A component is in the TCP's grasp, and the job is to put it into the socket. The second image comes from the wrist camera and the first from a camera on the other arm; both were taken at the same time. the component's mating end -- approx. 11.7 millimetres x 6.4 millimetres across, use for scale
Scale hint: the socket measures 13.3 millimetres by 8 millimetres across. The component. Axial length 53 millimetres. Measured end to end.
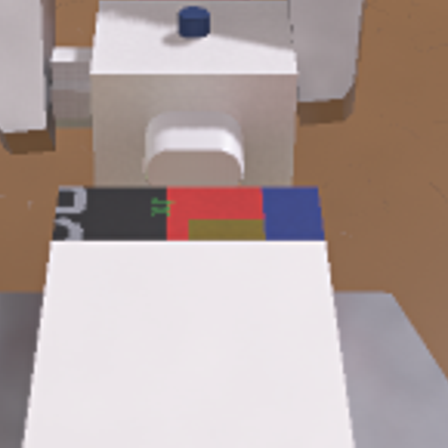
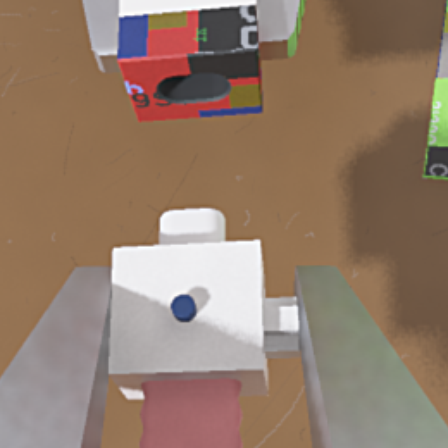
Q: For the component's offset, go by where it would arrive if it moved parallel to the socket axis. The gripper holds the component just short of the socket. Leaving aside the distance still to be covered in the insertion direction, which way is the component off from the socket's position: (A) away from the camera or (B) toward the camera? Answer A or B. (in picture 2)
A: A
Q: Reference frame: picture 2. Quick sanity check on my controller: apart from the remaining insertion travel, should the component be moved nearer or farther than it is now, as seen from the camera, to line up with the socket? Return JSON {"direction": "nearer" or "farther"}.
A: {"direction": "nearer"}
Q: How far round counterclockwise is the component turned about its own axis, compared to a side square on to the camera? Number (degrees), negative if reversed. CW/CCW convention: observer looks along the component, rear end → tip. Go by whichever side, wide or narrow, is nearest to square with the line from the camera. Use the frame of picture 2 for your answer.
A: +8
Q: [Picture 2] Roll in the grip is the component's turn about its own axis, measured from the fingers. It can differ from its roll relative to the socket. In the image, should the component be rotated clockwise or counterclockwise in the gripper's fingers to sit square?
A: clockwise
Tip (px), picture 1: (193, 172)
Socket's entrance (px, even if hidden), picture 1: (188, 268)
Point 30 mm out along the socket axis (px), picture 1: (188, 126)
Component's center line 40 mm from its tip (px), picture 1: (193, 28)
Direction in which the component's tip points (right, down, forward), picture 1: [0.00, 0.59, -0.81]
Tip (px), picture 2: (192, 217)
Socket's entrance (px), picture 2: (193, 88)
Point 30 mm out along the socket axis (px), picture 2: (193, 232)
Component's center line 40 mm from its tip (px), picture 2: (191, 439)
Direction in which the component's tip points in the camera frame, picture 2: [0.01, -0.92, 0.39]
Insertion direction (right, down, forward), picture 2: [0.00, -0.92, 0.39]
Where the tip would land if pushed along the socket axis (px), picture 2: (192, 100)
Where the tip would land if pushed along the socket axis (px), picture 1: (194, 297)
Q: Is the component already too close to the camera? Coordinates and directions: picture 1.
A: No
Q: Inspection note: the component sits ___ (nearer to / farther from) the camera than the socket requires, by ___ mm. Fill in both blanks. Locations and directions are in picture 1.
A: Farther from, 3.5 mm
